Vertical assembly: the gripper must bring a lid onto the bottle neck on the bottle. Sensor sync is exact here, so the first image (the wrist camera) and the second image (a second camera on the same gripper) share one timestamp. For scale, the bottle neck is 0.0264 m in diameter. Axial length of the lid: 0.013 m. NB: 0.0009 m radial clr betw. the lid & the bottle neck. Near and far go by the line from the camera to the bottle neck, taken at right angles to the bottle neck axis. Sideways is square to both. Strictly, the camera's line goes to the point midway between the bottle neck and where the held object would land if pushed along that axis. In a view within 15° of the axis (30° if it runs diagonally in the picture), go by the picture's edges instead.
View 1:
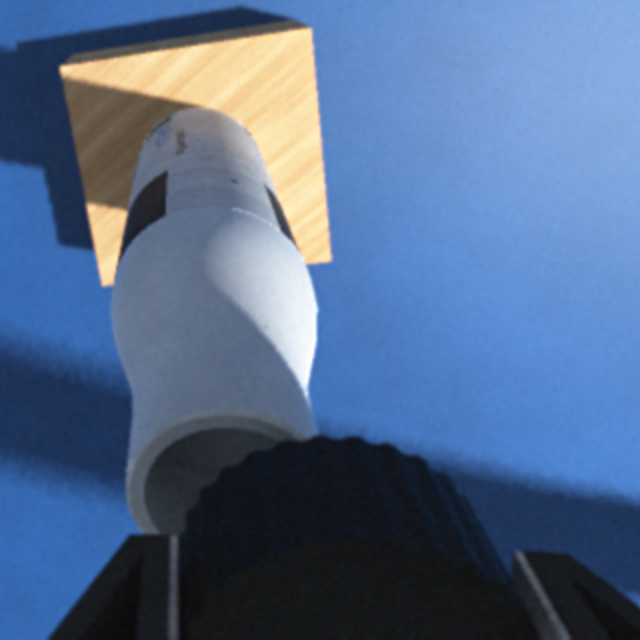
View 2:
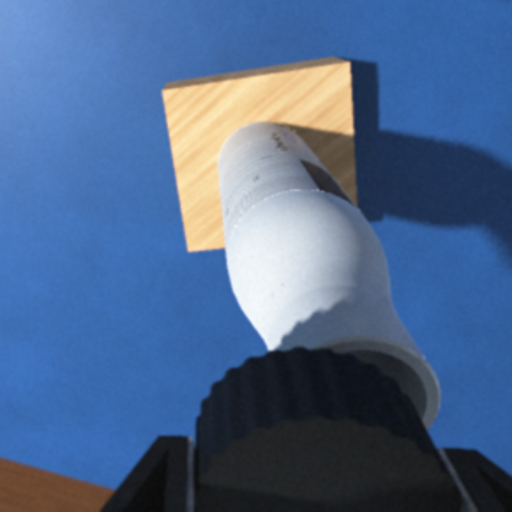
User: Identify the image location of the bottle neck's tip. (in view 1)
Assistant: [228, 497]
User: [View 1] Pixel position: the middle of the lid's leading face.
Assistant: [327, 558]
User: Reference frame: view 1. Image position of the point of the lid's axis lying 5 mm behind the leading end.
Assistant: [337, 599]
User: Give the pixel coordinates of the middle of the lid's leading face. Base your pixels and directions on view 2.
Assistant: [304, 438]
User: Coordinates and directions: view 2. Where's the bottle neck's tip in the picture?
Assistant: [359, 403]
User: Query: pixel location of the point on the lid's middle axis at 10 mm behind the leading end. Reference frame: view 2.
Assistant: [318, 500]
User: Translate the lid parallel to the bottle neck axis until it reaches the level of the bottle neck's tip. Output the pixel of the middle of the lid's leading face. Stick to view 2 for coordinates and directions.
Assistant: [295, 399]
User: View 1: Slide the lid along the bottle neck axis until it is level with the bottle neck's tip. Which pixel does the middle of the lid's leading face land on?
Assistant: [313, 502]
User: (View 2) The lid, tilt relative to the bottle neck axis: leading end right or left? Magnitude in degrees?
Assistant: Right, 1°
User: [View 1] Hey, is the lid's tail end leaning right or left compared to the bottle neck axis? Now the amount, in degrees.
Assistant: Right, 1°
